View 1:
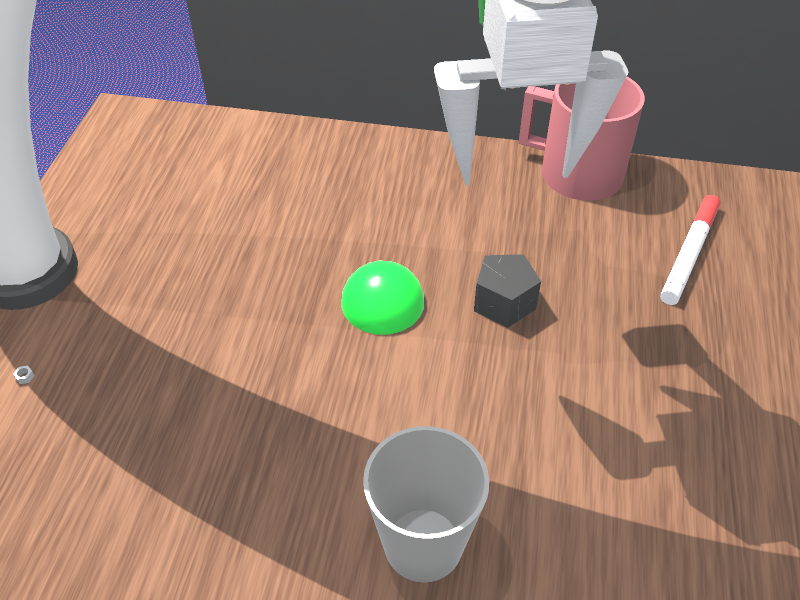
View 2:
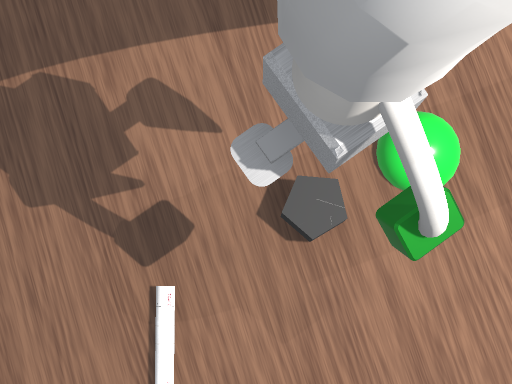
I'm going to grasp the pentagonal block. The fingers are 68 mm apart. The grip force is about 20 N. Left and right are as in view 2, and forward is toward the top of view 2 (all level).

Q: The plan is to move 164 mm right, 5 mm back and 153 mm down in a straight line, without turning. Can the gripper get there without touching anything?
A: Yes.
